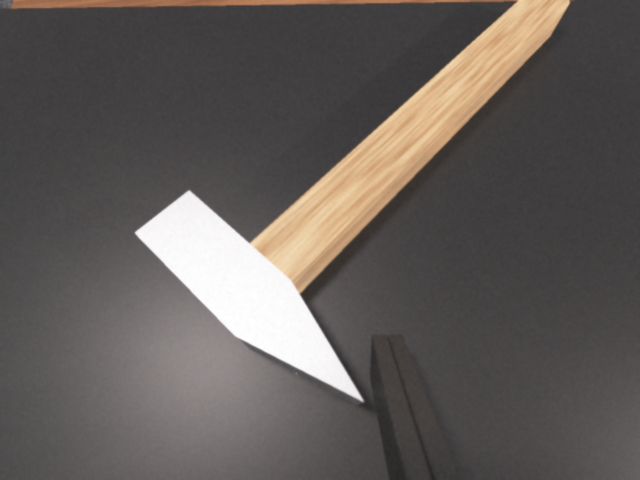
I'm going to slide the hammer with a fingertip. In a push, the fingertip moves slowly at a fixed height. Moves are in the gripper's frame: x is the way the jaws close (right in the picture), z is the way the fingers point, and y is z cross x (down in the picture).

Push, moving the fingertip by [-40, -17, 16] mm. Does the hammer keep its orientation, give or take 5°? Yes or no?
No
